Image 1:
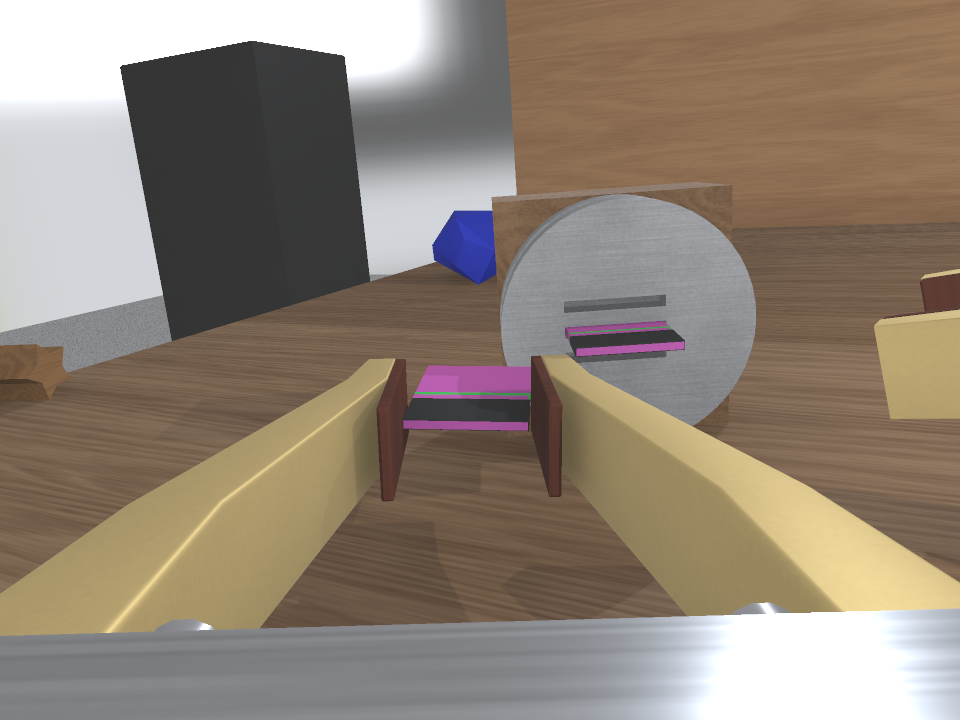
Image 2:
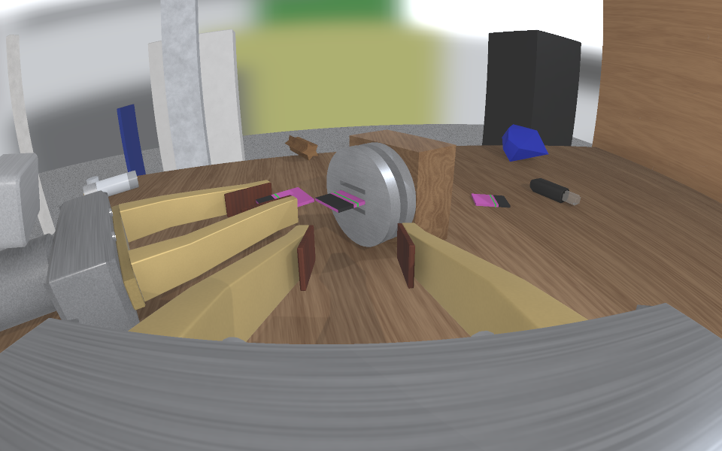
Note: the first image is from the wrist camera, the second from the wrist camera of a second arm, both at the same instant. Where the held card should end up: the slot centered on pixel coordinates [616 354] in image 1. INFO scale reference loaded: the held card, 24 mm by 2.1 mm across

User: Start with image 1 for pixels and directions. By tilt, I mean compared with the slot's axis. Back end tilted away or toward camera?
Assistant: away

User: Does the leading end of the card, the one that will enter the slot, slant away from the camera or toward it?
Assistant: toward

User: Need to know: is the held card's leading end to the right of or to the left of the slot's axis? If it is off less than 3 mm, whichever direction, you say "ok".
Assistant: left

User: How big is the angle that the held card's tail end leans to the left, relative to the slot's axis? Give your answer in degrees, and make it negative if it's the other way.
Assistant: 5

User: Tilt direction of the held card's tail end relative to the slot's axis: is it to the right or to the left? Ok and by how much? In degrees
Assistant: left, 5°

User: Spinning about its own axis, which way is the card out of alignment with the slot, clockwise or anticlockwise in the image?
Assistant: It's out clockwise.

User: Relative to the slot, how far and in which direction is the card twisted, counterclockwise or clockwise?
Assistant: It's twisted 3° clockwise.
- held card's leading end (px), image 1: x=480, y=370
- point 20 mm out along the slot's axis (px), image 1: x=631, y=377
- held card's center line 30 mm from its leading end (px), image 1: x=466, y=421
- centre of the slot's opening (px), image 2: x=352, y=206
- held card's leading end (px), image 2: x=306, y=194
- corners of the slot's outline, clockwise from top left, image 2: x=340, y=199, x=365, y=210, x=365, y=215, x=340, y=203
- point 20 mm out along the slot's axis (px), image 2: x=325, y=215
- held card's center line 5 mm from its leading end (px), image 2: x=299, y=196
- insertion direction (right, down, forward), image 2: [0.77, -0.28, 0.56]
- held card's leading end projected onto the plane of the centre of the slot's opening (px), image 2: x=322, y=189
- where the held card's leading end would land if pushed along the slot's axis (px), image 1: x=480, y=355
